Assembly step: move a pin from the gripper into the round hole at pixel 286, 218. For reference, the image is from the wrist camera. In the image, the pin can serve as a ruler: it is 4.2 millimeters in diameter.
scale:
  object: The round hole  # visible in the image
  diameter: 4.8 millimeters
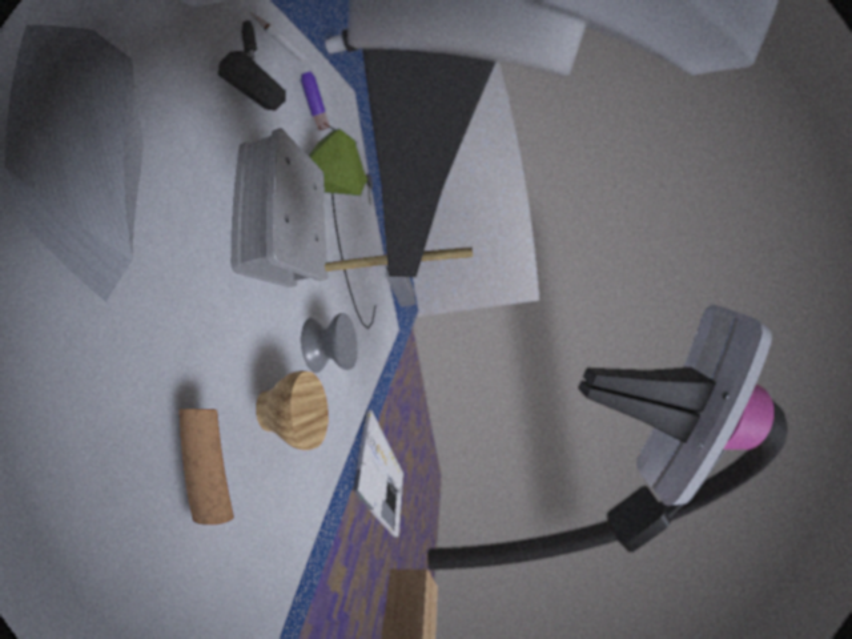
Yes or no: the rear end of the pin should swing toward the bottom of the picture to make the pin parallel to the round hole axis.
No

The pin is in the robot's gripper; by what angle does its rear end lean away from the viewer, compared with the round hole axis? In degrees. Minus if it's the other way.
-6

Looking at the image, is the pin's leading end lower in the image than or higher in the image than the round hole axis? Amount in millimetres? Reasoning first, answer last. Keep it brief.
Leading end at (326, 267), round hole at (286, 218)
Gap along the axis ≈ 19.5 mm
Pushed straight in, it lands at (288, 275)
Its miss has a component of 56.1 px toward the bottom of the picture
Scale that way ≈ 2.16 px/mm
Offset = 56.1 / 2.16 = 26.0 mm
Answer: Lower, 26.0 mm

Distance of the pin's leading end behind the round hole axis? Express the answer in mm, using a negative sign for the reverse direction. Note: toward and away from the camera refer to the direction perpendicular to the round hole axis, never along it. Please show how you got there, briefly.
Leading end at (326, 267), round hole at (286, 218)
Gap along the axis ≈ 19.5 mm
Pushed straight in, it lands at (288, 275)
Its miss has a component of 10.8 px toward the viewer
Scale that way ≈ 1.04 px/mm
Offset = 10.8 / 1.04 = 10.4 mm
Answer: -10.4

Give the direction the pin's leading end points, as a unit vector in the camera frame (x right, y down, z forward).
[-0.98, 0.05, 0.21]

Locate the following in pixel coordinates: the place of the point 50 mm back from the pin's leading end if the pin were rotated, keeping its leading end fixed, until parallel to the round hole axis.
(443, 246)
